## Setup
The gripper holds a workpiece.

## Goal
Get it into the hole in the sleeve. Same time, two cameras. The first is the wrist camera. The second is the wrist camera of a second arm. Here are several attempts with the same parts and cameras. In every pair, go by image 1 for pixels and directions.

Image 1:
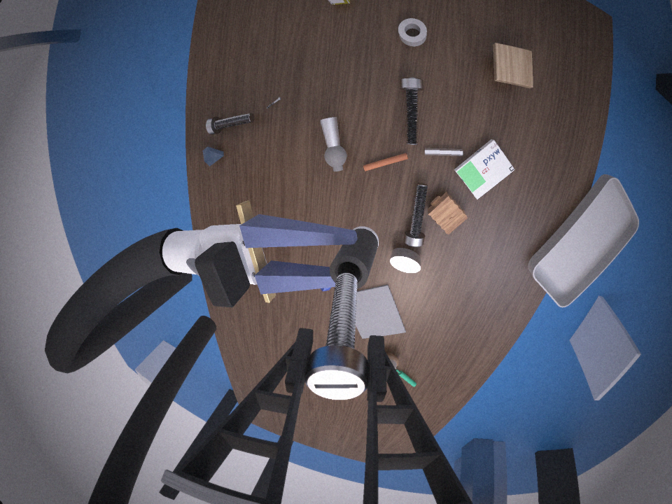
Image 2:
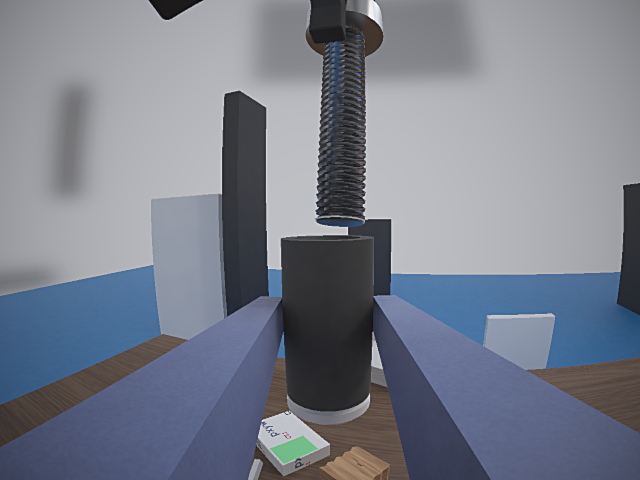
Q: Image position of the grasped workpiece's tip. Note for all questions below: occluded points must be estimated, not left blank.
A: x=346, y=281

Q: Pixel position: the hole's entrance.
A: x=348, y=273

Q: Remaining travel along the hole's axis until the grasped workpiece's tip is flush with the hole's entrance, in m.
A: 0.0045 m

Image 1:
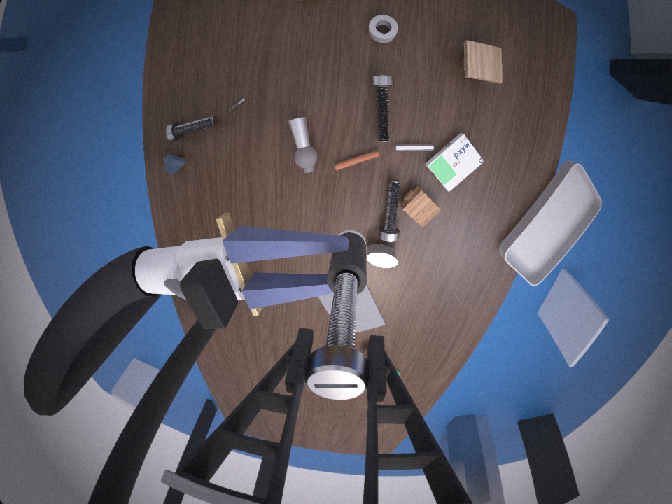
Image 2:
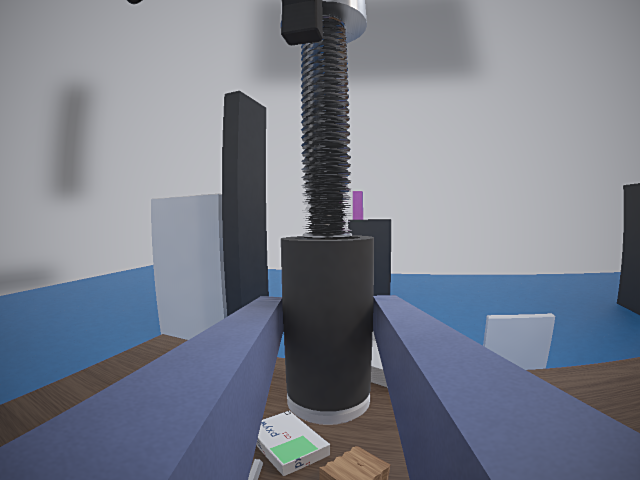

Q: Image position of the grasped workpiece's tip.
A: x=346, y=281

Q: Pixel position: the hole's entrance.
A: x=346, y=281

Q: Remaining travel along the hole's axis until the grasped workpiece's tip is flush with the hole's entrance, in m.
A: 0.0002 m
